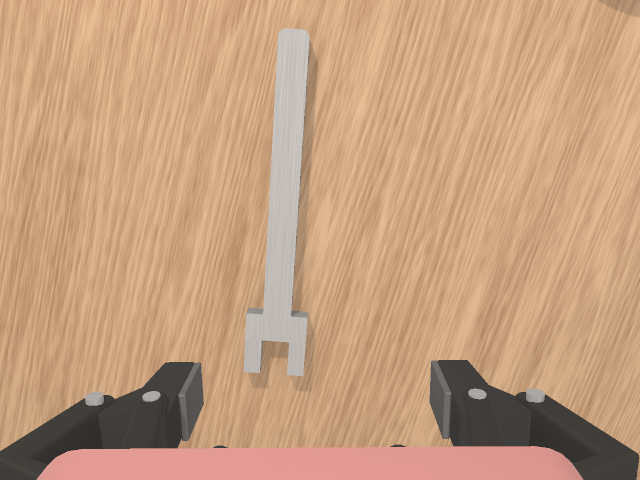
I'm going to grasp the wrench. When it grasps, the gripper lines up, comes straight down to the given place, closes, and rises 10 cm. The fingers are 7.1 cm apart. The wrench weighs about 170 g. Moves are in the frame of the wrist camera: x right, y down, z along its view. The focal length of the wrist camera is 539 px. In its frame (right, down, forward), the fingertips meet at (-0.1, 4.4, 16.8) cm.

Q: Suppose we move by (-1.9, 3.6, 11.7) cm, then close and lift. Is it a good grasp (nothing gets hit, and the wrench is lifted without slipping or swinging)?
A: No
